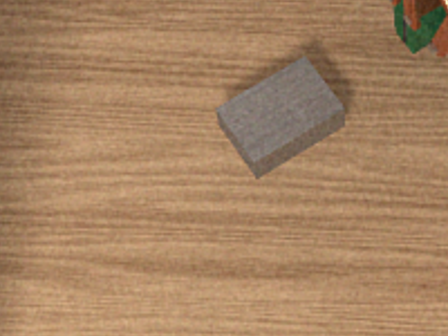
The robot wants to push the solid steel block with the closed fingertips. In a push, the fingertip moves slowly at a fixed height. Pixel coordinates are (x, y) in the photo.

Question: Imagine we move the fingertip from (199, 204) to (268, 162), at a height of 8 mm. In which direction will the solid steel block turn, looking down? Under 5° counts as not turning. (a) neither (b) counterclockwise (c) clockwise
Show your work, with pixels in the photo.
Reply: In the photo, it goes mostly right.
The center of mass is at (281, 117).
The push's line passes below the center of mass.
Pushing right, below the center of mass, turns it counterclockwise.
Answer: b
